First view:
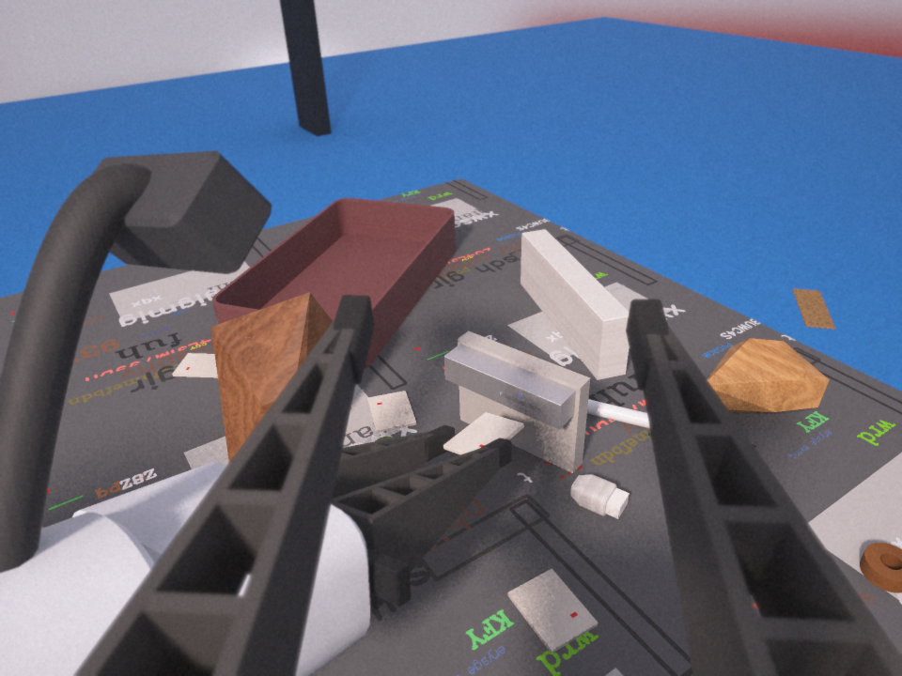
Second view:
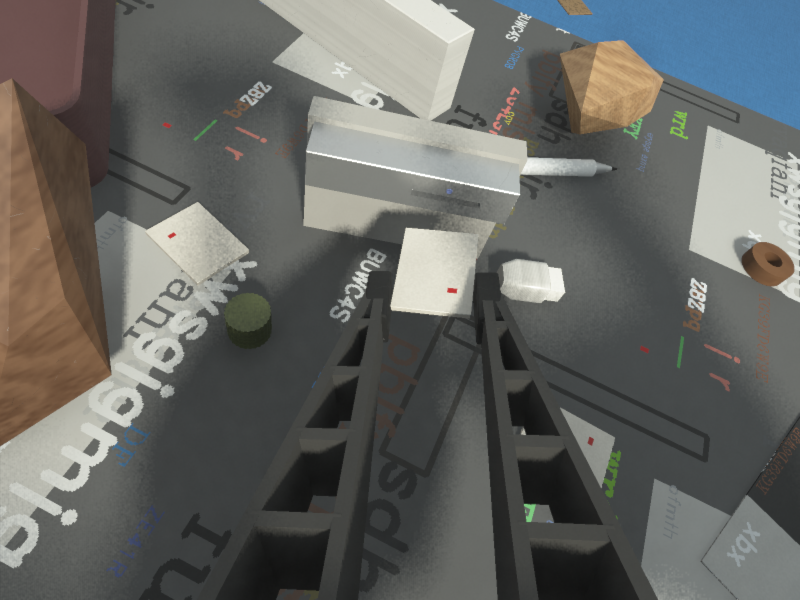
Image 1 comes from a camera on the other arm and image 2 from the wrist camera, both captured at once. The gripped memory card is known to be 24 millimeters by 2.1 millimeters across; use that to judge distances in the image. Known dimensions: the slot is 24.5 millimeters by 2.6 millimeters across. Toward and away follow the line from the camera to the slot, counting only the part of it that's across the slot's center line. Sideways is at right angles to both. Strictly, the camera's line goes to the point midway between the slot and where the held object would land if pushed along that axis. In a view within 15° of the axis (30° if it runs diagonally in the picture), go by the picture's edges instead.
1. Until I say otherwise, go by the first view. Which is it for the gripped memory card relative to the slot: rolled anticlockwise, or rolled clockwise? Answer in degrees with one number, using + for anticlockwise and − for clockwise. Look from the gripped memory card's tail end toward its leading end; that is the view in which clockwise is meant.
13
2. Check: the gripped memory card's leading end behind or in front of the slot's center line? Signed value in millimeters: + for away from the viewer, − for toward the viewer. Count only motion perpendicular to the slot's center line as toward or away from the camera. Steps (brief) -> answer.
The first view: leading end at (504, 419), slot at (519, 402)
The second view: leading end at (441, 232), slot at (446, 199)
Let g be the gap along the axis, d the offset away from the first view's camera, and s the offset downward in the first view
s ≈ 1.1 mm
In the first view it looks 11.1 mm out along the axis: 0.75 g + 0.66 d = 11.1
In the second view it looks -0.7 mm across the axis (right is positive): -0.71 d + 0.7 s = -0.7
Solving: g = 13.0 mm, d = 2.1 mm
So: 2.1
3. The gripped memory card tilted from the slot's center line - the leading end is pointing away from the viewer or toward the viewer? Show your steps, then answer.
If it were straight, the gripped memory card would be seen about 51° from end-on
It's seen about 52° from end-on
Its tail end leans 52 - 51 = 1° away from the viewer, so its leading end points toward the viewer
So: toward
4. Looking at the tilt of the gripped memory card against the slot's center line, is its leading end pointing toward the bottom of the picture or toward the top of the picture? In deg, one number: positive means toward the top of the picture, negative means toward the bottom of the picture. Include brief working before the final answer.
Leading end at (504, 419)
30 mm back along its center line: (464, 451)
If it were straight, that would be at (467, 453)
The difference has a component of 3.4 px toward the top of the picture
At about 2.19 px/mm, that's 3.4 / 2.19 = 1.6 mm
Its tail end leans asin(1.6 / 30) = 3° that way, so its leading end points toward the bottom of the picture
So: -3
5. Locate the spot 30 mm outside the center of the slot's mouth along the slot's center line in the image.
(484, 434)
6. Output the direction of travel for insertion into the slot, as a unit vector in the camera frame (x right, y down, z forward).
[0.61, -0.44, 0.66]
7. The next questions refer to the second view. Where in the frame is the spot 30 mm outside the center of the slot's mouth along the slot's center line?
(441, 269)
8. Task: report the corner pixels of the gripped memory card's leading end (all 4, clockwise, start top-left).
(406, 227), (478, 233), (478, 237), (406, 231)
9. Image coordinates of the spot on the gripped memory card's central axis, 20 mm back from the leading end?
(434, 280)
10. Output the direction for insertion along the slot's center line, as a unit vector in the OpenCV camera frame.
[0.09, -0.83, 0.55]
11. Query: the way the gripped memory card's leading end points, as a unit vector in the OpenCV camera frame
[0.15, -0.82, 0.56]
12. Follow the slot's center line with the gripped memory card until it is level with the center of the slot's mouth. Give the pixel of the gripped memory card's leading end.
(443, 203)
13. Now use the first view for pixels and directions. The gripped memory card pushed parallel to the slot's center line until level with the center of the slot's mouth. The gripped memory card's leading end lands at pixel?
(519, 405)
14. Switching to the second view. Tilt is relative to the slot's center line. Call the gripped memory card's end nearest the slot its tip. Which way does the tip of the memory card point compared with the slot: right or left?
Right
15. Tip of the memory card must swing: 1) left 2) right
1
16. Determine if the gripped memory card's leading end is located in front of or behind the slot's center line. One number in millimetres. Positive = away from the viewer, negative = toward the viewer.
2.3
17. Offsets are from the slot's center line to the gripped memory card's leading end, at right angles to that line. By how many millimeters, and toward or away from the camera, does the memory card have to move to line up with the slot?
2.3 mm toward the camera.
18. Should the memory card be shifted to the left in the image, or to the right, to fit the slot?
It should be shifted to the right.
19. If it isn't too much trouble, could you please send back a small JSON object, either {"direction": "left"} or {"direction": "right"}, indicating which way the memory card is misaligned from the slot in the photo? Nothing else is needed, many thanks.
{"direction": "left"}
